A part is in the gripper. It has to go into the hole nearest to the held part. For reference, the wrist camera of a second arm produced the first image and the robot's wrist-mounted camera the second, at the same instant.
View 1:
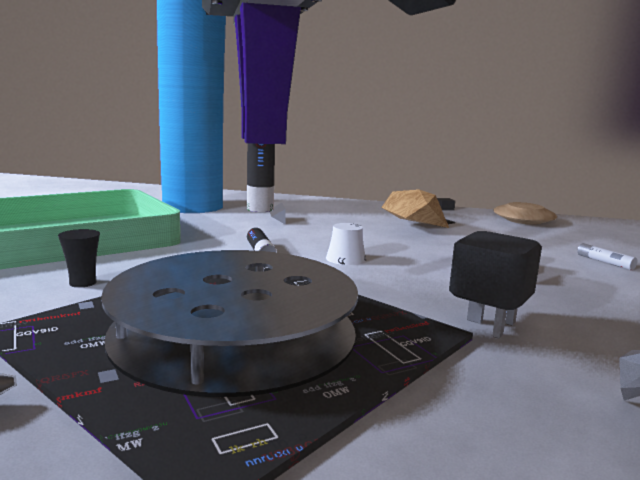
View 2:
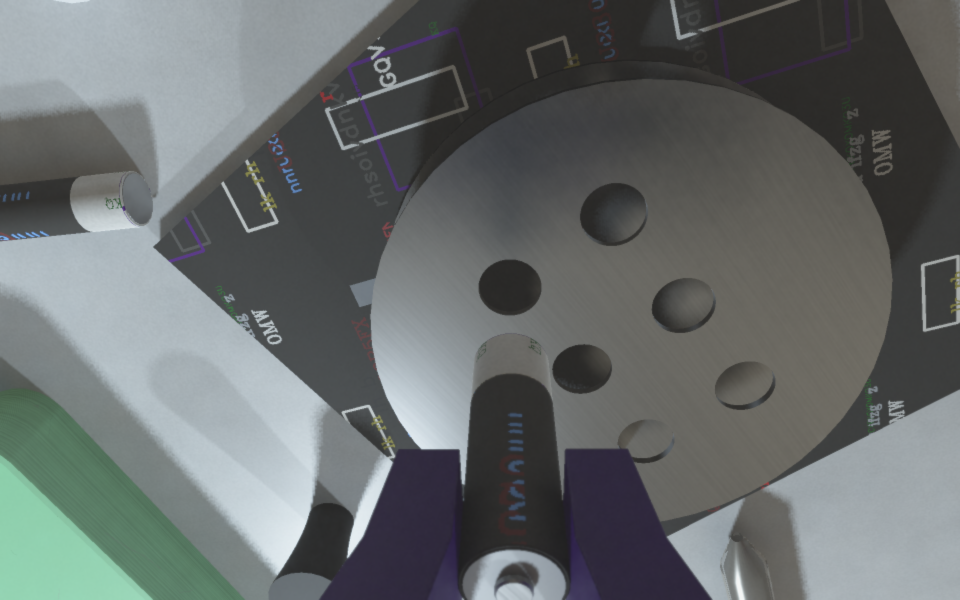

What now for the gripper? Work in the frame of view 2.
It's lined up and straight, so push it straight in.
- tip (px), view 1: (260, 209)
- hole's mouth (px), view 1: (259, 267)
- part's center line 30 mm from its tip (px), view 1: (261, 153)
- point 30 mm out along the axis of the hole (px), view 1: (259, 213)
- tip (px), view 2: (511, 364)
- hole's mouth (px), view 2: (509, 288)
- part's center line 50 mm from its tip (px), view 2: (513, 586)
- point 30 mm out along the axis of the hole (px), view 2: (510, 358)
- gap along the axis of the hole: 32 mm
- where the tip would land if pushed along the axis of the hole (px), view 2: (510, 287)
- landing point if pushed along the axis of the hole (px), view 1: (259, 267)
